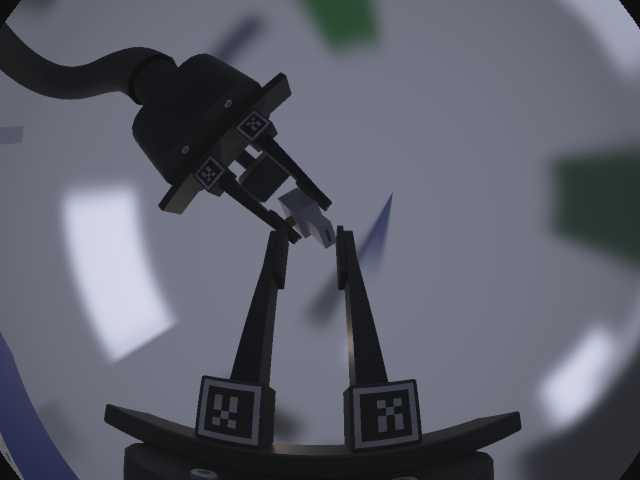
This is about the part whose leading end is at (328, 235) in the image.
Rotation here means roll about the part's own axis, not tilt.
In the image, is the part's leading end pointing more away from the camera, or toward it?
toward

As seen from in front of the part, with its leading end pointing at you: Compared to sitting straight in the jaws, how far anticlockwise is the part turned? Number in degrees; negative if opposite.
-20

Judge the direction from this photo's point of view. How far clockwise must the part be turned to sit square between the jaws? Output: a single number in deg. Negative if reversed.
-20
